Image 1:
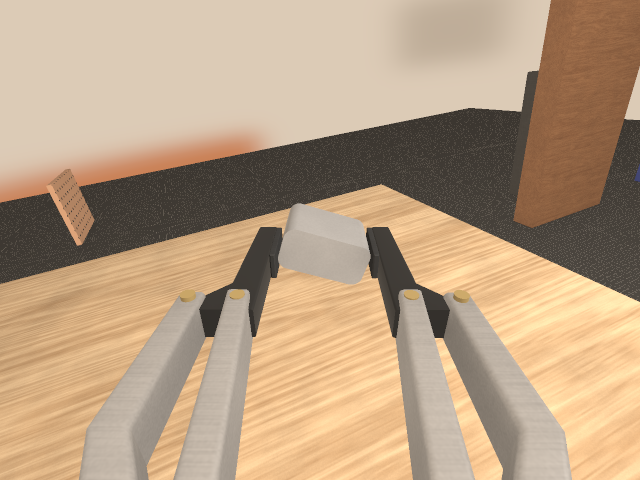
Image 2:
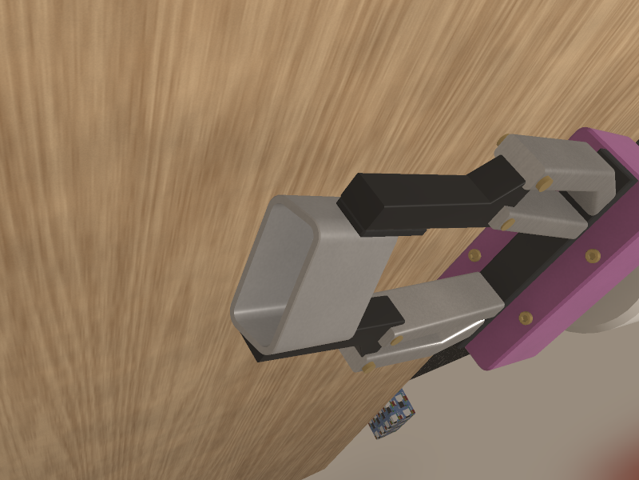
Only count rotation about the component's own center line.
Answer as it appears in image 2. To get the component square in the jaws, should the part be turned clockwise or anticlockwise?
clockwise
